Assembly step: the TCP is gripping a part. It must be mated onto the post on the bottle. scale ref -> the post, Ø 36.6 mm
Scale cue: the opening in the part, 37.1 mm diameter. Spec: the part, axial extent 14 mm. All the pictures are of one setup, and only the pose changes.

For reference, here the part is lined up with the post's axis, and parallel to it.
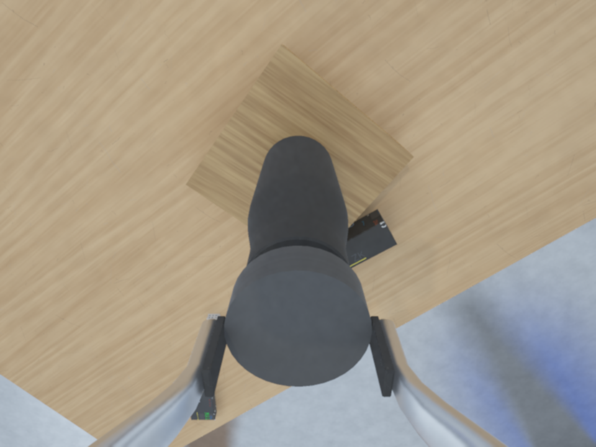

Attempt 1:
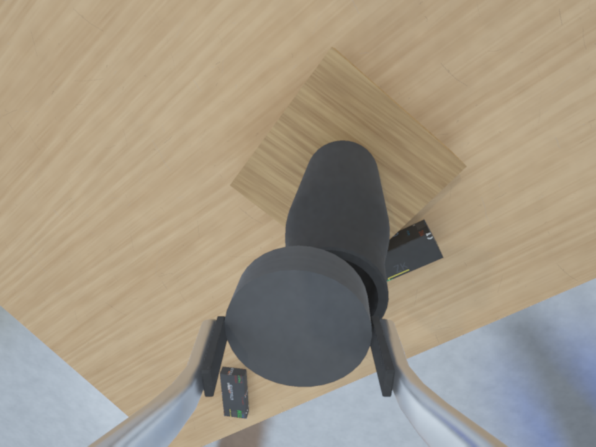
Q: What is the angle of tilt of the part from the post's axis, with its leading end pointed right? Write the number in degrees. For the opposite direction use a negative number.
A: -3
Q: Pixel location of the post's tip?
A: [330, 298]
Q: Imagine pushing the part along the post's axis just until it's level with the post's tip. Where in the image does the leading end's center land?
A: [302, 294]
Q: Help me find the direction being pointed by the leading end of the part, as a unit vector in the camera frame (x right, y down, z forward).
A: [0.09, -0.41, 0.91]
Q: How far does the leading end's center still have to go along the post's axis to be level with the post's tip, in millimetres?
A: 5 mm

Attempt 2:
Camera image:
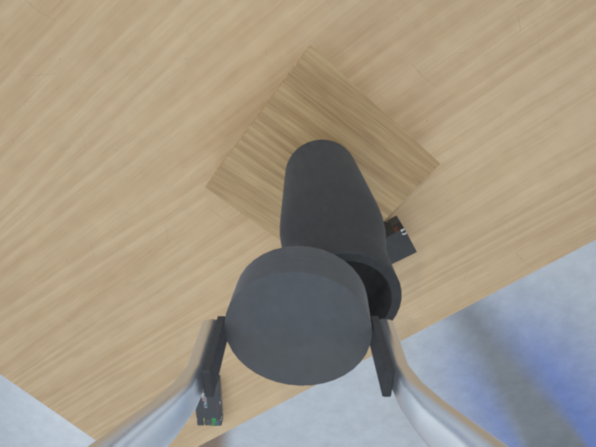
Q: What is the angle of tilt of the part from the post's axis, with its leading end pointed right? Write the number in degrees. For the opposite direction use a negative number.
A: +4
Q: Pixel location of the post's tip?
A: [344, 301]
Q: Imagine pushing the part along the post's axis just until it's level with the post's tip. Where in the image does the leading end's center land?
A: [300, 299]
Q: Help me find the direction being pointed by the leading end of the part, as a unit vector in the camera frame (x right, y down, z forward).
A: [0.07, -0.44, 0.89]
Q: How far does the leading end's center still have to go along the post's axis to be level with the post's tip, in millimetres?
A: 2 mm

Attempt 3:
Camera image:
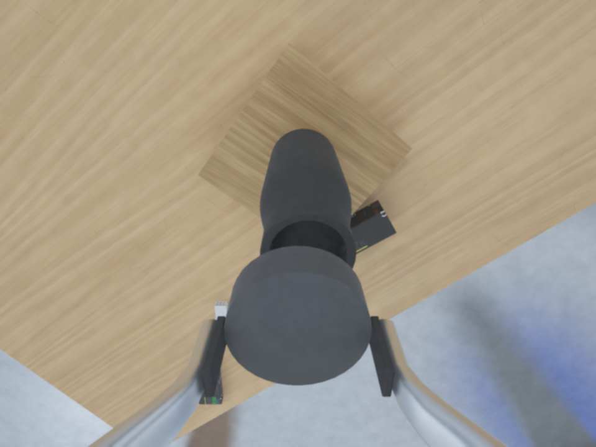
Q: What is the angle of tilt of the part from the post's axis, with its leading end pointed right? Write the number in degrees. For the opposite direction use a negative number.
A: -1
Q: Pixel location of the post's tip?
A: [308, 256]
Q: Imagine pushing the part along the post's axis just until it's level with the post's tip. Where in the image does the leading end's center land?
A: [297, 258]
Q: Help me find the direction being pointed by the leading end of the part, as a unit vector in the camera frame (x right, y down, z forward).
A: [-0.01, -0.44, 0.90]
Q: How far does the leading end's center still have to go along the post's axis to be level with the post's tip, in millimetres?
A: 27 mm

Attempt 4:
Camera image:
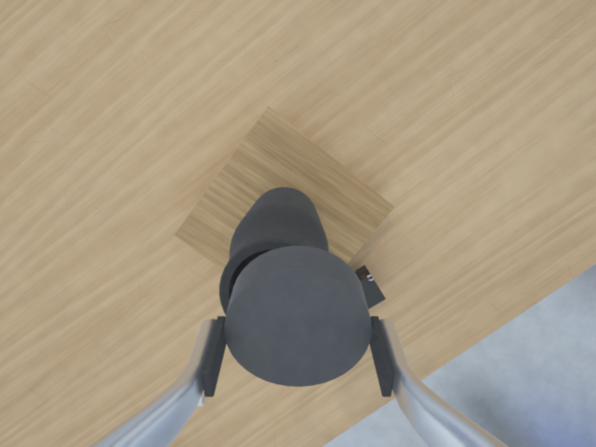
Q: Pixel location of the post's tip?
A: [273, 293]
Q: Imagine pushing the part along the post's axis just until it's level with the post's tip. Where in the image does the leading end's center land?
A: [297, 294]
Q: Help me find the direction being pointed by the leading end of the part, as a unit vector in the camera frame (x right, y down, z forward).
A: [0.00, -0.42, 0.91]
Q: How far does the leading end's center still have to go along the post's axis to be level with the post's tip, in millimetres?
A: 8 mm

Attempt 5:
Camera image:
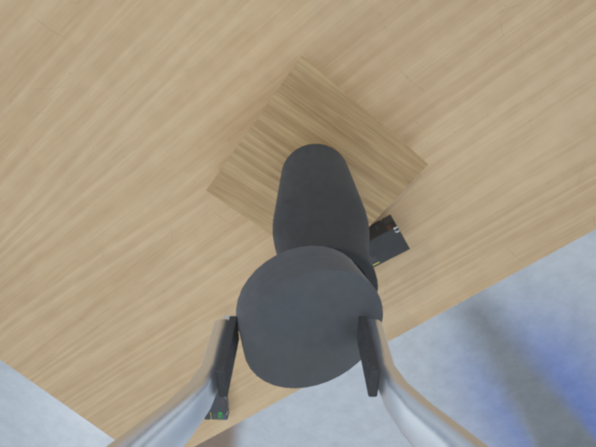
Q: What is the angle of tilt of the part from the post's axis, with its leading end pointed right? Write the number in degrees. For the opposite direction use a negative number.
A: -17
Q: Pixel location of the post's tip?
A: [326, 291]
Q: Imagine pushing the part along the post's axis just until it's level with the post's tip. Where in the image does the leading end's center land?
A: [302, 277]
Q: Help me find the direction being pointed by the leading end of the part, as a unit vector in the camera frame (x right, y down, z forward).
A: [-0.29, -0.41, 0.86]
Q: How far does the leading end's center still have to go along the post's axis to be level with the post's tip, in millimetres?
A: 15 mm
